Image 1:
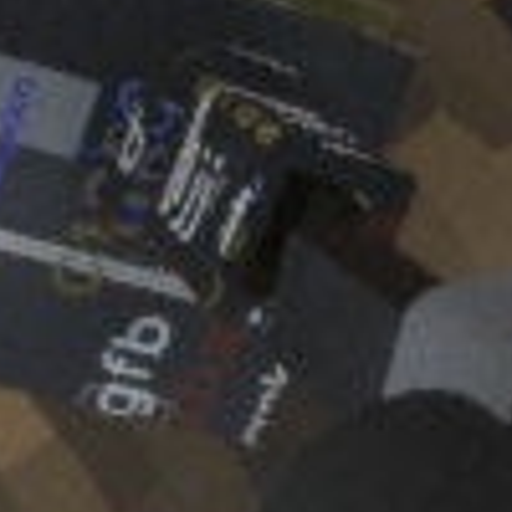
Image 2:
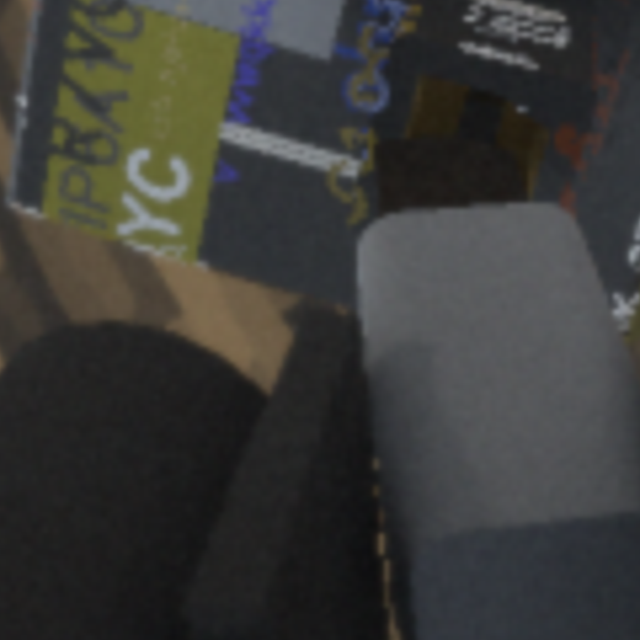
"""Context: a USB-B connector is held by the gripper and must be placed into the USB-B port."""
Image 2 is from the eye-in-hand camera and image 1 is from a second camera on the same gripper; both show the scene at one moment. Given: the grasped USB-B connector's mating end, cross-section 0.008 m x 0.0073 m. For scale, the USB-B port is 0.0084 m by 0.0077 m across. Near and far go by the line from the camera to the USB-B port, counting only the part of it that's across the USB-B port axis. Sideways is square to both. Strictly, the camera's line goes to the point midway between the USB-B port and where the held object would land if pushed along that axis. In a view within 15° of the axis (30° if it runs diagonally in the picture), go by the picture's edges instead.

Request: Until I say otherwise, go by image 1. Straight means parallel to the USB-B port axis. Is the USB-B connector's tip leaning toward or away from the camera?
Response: It's leaning toward the camera.
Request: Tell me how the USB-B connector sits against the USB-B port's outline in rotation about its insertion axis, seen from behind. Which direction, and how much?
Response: Counterclockwise, 16 degrees
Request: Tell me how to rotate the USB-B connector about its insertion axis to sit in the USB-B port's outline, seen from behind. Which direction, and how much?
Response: Clockwise, 16 degrees
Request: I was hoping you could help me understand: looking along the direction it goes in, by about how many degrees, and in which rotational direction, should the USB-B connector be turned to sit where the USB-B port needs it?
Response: 16° clockwise
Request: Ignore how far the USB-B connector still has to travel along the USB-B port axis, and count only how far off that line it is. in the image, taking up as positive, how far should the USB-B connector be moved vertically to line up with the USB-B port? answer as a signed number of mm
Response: +1 mm
